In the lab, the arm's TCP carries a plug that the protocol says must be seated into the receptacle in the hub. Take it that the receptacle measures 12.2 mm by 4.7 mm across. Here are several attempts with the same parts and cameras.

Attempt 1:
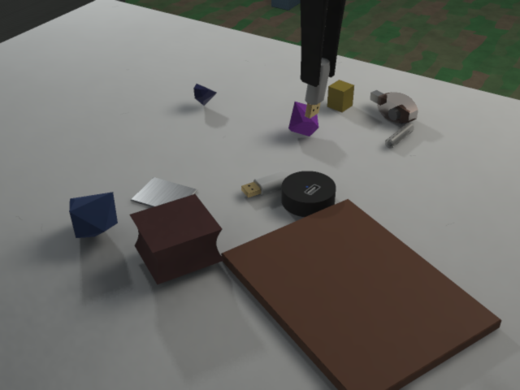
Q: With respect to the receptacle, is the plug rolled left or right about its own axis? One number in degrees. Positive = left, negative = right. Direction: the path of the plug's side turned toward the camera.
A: -2
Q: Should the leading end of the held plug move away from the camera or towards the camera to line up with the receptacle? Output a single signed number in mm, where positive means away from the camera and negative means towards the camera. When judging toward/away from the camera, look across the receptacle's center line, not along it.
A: -2
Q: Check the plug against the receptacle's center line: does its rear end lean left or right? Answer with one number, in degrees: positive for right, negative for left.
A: 7
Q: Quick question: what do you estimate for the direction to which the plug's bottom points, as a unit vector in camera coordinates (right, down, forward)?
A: [-0.11, 0.79, 0.61]
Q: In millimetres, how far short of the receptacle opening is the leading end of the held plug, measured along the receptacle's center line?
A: 65 mm

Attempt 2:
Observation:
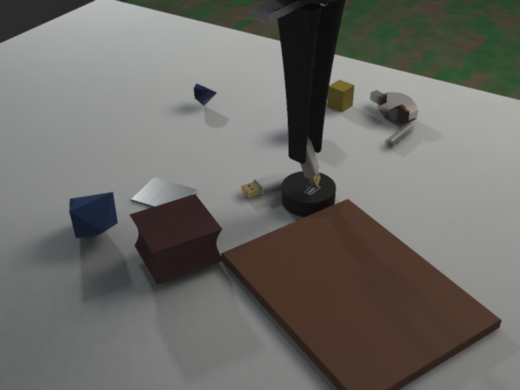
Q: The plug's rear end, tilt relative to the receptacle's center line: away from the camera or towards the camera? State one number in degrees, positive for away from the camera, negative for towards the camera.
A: -5
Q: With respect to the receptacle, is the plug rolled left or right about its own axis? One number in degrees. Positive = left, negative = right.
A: -21
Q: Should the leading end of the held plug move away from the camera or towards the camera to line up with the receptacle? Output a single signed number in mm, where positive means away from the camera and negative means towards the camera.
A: 2
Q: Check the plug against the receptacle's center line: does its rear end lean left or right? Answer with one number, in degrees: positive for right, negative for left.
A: -17
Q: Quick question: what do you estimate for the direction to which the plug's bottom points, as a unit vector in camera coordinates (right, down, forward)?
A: [0.31, 0.73, 0.61]
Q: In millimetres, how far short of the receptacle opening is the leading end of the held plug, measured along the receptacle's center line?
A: 8 mm

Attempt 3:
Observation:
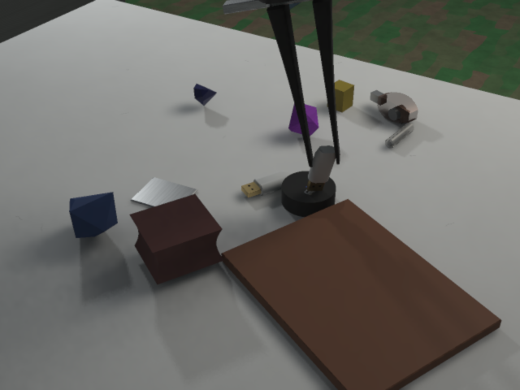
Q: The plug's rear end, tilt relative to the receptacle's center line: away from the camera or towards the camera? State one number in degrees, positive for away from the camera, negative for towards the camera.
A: -8
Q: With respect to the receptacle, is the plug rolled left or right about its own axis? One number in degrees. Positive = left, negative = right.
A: 37
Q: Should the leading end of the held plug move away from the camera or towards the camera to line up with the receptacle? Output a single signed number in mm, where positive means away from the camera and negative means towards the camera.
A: 1
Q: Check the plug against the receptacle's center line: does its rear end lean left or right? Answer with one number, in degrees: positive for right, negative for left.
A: 11
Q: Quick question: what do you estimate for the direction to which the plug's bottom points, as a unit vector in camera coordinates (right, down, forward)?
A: [-0.17, 0.68, 0.71]
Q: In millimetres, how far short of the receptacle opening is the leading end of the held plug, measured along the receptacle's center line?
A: 1 mm

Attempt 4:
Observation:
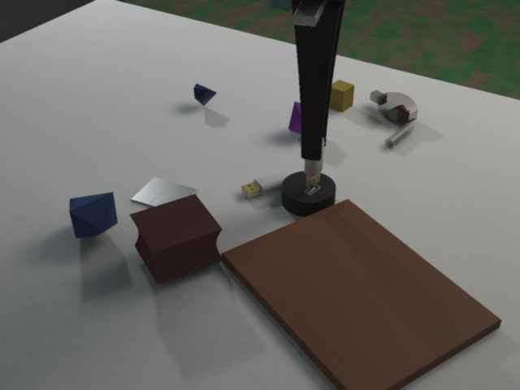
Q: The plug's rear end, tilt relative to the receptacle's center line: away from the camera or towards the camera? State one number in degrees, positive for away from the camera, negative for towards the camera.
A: 0
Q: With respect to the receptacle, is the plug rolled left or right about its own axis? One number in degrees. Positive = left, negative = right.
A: 0
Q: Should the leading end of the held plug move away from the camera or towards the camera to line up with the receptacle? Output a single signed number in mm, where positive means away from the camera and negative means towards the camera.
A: 0
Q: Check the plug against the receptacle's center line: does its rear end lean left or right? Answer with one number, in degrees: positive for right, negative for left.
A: 0
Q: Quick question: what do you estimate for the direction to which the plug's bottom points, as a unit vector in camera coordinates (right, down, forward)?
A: [0.00, 0.80, 0.60]
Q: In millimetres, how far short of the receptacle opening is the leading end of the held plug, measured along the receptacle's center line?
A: 6 mm

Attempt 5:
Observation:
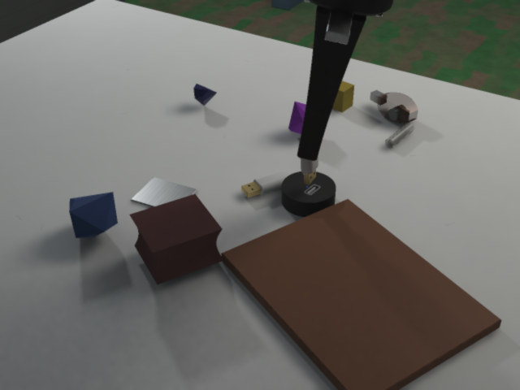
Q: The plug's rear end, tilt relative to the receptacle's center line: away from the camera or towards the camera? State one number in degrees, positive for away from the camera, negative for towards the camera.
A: -5
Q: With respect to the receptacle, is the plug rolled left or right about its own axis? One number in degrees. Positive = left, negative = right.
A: -8
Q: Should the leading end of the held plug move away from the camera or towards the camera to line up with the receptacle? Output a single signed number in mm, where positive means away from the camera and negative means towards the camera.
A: -1
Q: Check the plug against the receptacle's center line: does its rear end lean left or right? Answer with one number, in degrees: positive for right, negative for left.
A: -3
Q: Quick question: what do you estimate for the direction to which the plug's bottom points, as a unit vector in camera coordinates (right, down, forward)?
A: [0.07, 0.75, 0.66]
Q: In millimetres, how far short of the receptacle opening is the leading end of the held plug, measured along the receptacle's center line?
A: 9 mm

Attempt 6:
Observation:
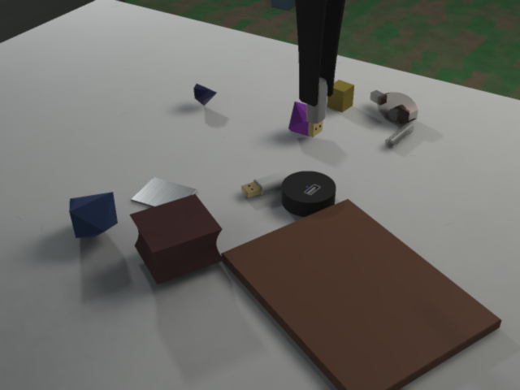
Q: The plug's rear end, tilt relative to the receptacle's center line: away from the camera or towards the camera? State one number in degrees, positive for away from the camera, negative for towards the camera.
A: 0
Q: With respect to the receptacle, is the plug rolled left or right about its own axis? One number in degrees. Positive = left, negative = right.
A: 0
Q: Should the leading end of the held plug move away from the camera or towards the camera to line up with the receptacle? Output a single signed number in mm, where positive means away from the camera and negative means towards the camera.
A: 0
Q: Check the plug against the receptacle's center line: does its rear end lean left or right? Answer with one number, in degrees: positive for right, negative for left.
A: 0
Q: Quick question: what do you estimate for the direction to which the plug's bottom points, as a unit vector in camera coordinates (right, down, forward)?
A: [0.01, 0.80, 0.60]
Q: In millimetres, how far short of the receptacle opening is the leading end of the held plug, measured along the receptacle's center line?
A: 51 mm

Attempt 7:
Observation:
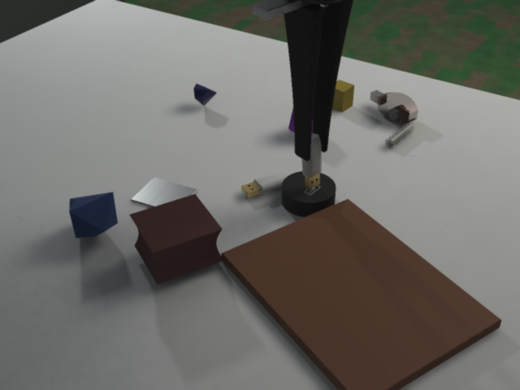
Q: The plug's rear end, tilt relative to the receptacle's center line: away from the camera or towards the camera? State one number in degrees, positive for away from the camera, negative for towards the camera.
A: 7
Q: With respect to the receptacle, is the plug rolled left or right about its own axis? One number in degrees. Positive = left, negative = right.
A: 9
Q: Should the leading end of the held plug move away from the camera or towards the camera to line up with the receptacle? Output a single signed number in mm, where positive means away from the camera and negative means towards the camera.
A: 0
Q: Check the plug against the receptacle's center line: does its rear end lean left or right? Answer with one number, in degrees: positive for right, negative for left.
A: -4
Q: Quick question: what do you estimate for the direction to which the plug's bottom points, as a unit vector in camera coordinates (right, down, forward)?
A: [0.07, 0.87, 0.50]
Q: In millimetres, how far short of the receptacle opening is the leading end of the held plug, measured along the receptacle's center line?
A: 3 mm
